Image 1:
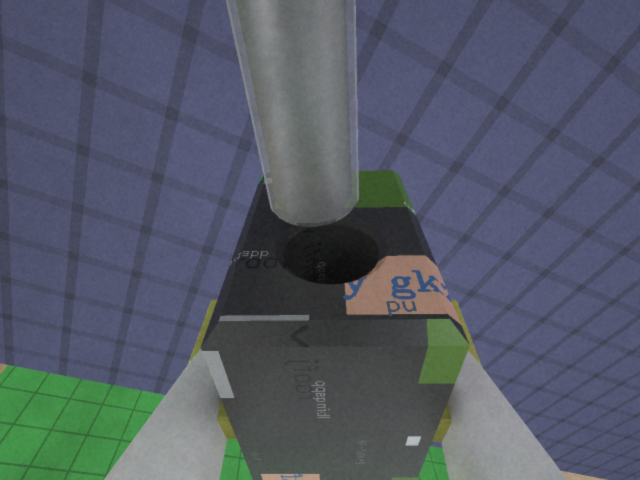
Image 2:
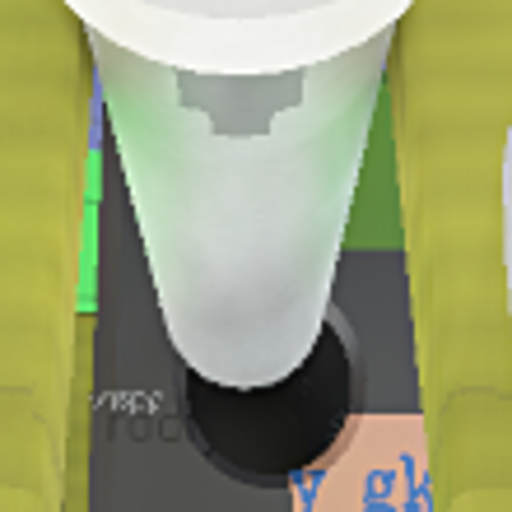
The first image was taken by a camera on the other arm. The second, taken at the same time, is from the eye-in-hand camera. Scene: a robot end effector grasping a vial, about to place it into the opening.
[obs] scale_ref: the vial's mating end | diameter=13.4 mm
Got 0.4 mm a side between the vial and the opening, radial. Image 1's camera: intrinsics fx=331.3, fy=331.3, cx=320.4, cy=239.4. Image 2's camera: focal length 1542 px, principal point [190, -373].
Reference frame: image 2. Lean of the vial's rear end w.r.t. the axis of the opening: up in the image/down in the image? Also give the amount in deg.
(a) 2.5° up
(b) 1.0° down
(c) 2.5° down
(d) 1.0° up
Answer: c

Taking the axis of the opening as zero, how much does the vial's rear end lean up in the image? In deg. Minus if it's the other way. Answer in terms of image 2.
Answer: -2.5

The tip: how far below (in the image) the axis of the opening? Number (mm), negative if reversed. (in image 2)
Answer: -5

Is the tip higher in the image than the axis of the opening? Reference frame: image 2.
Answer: Yes

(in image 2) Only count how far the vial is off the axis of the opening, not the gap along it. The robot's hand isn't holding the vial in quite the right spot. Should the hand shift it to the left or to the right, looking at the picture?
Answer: It should shift it to the right.

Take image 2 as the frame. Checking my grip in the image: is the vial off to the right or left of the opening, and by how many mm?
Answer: Left, 2 mm

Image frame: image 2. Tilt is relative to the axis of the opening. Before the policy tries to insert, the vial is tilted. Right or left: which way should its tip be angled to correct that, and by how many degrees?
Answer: Left, 3.5 degrees

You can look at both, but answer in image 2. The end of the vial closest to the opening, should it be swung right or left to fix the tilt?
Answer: It should be swung left.
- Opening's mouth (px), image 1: [331, 245]
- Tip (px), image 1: [314, 202]
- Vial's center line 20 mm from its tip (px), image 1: [297, 55]
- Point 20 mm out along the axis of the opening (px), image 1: [329, 102]
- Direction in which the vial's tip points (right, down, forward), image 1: [0.09, 0.77, 0.63]
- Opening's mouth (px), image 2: [269, 378]
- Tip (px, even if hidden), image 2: [243, 301]
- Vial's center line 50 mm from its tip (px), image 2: [241, 148]
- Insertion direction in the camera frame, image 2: [-0.03, 0.58, 0.82]
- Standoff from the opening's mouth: 4 mm
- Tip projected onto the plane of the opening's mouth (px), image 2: [240, 312]
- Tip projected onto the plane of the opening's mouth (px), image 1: [315, 225]

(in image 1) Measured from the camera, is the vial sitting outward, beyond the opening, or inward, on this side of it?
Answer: Outward

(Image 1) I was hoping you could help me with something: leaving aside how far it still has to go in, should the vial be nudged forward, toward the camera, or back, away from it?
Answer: forward
